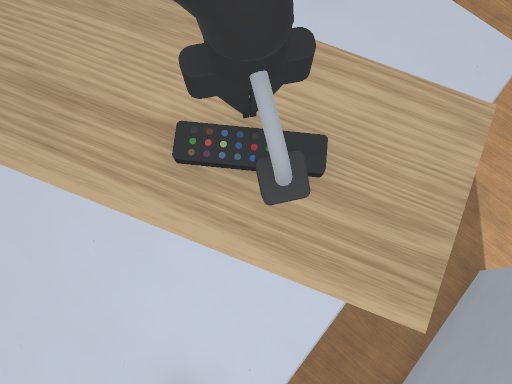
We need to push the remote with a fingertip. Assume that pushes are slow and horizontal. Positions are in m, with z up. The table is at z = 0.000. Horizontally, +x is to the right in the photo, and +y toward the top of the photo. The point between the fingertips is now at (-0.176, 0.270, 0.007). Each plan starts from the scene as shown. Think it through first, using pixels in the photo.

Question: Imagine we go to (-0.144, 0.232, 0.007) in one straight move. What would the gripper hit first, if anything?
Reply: Path of the gripper's tip: (249, 114) to (279, 148)
Height above the table: 0.007 m to 0.007 m
After 0.018 m, a finger hits the remote at (252, 127).
Answer: The remote

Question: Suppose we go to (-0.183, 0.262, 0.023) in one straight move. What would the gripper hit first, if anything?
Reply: Path of the gripper's tip: (249, 114) to (243, 116)
Height above the table: 0.007 m to 0.023 m
Nothing is in the way.
Answer: Nothing

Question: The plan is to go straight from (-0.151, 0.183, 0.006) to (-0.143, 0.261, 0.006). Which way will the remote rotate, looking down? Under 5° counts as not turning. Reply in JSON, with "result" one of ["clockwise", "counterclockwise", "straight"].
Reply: Center of mass: (250, 149)
Path: (273, 194) to (280, 122)
Looking along the push, its line passes 0.029 m right of the center of mass.
Pushing on the right turns it counterclockwise.
Answer: {"result": "counterclockwise"}

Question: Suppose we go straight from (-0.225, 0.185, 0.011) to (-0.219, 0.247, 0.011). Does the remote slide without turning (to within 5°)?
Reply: Center of mass: (250, 149)
Path: (201, 191) to (209, 132)
Looking along the push, its line passes 0.045 m left of the center of mass.
Pushing on the left turns it clockwise.
Answer: No.

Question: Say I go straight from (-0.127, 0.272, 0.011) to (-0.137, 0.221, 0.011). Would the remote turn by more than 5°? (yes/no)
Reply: Center of mass: (250, 149)
Path: (295, 111) to (286, 156)
Looking along the push, its line passes 0.039 m left of the center of mass.
Pushing on the left turns it clockwise.
Answer: yes
